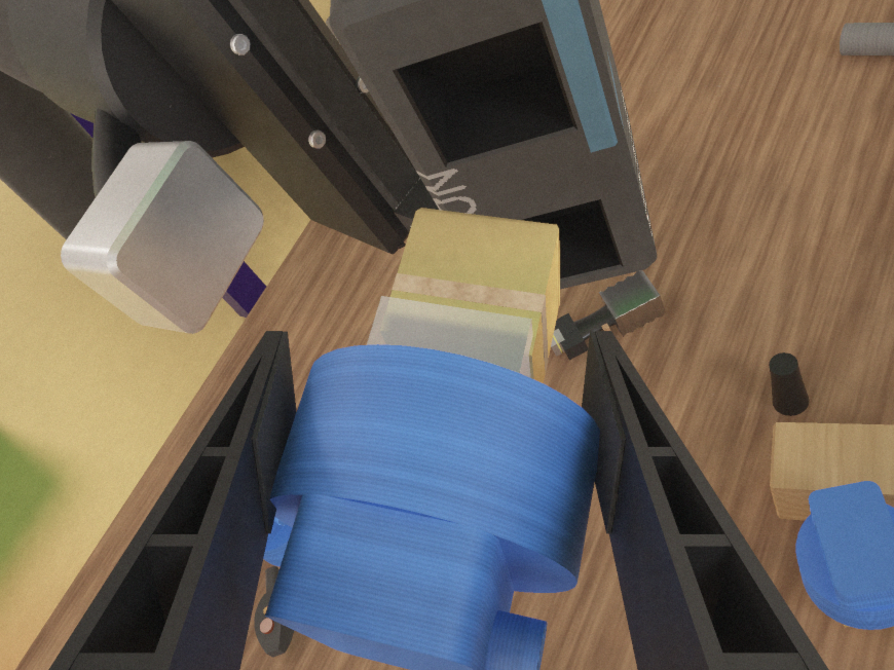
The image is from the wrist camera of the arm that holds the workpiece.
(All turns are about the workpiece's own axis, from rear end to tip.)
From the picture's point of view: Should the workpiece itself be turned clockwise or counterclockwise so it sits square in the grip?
clockwise
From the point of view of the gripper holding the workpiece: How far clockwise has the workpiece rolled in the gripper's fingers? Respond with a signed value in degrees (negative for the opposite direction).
-8
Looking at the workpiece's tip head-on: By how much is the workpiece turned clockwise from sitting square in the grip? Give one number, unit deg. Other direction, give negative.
+8
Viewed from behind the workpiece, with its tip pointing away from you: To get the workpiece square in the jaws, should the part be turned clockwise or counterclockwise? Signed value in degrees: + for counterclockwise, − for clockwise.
-8
